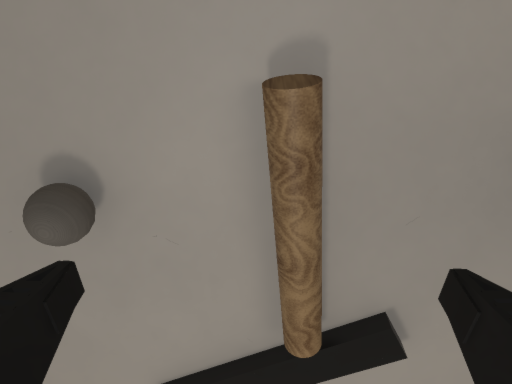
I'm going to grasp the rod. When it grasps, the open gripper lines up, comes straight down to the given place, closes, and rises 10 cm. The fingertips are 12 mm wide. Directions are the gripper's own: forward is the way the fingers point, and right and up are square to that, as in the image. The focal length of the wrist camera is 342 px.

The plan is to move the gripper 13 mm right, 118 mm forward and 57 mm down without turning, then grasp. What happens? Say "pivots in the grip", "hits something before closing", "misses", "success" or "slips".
success

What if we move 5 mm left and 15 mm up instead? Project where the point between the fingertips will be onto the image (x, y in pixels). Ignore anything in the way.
[240, 239]

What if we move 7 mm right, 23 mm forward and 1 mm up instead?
[282, 228]
